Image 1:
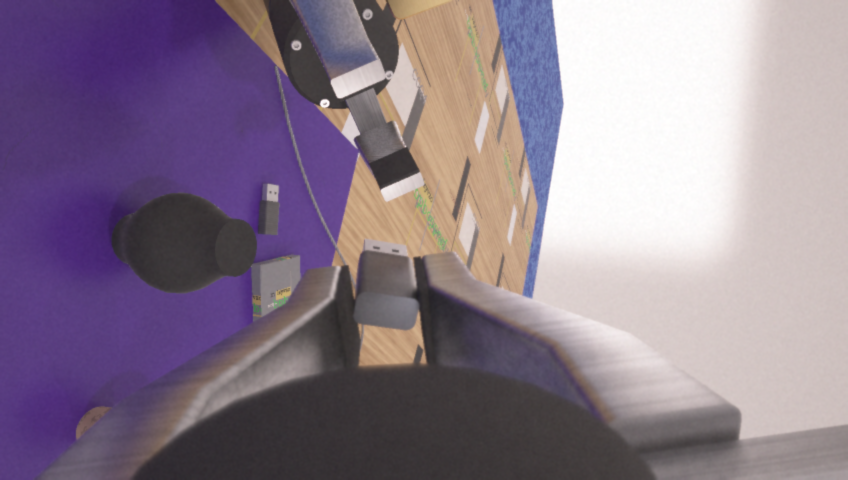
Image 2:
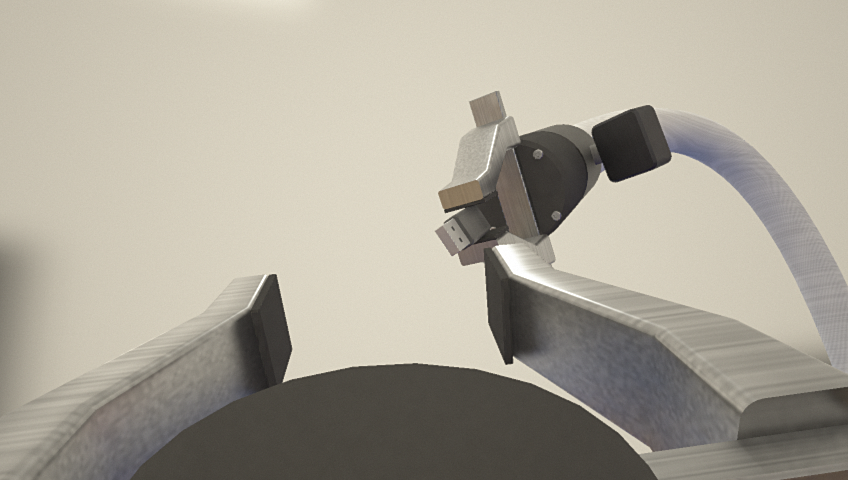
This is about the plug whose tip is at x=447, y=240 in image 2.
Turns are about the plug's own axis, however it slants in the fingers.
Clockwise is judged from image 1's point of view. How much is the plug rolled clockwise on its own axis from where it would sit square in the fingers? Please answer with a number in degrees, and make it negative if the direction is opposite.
17

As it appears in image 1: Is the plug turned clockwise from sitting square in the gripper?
Yes

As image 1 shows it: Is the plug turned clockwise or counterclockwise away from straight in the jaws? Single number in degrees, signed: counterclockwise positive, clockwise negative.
-17
